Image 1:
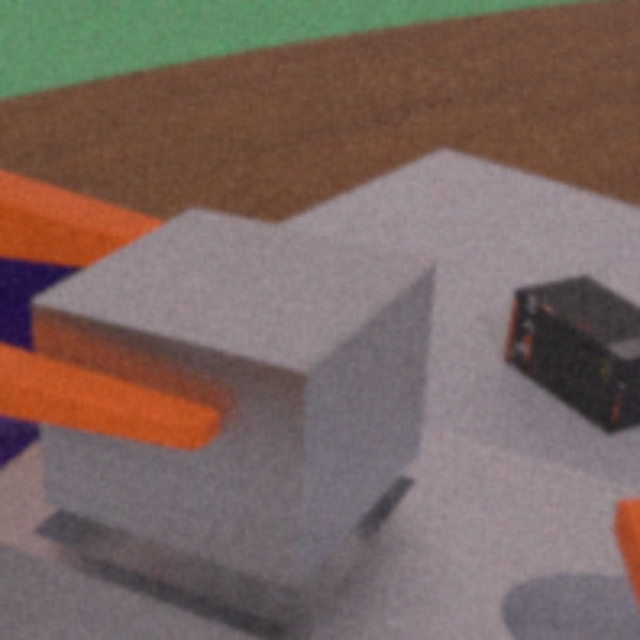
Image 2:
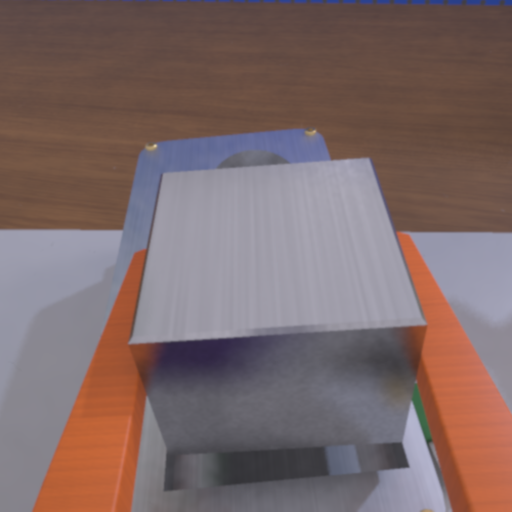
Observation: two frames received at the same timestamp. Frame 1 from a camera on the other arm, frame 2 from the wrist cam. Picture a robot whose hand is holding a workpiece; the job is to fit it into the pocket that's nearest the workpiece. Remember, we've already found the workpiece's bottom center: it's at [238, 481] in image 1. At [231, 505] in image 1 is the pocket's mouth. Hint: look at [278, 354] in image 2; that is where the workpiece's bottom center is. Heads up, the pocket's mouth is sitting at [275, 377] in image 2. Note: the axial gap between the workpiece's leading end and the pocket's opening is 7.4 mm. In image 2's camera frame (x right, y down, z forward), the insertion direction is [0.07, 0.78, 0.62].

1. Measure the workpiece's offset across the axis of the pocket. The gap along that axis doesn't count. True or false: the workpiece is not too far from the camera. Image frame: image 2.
False
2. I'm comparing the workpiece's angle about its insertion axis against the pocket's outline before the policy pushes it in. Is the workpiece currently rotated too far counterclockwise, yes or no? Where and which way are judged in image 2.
No.
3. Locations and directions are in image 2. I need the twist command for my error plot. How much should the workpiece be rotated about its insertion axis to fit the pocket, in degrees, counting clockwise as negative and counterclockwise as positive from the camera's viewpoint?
2°
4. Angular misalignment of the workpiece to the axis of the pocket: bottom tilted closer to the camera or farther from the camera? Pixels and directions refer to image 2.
Farther
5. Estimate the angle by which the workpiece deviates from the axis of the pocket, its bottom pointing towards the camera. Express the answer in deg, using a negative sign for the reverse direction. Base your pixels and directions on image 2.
-3
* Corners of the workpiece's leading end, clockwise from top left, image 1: [52, 506], [194, 396], [413, 458], [294, 589]
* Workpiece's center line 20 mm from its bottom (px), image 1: [239, 396]
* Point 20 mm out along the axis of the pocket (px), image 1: [236, 424]
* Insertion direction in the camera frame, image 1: [-0.03, 0.82, 0.57]
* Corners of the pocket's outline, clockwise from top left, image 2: [176, 310], [357, 293], [410, 467], [163, 491]
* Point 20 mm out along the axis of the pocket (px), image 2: [272, 331]
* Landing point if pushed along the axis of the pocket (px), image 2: [279, 371]
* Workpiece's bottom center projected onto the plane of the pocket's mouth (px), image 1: [236, 511]
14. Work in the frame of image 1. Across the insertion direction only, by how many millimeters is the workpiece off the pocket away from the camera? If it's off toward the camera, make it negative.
-2 mm
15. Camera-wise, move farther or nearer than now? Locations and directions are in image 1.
Farther
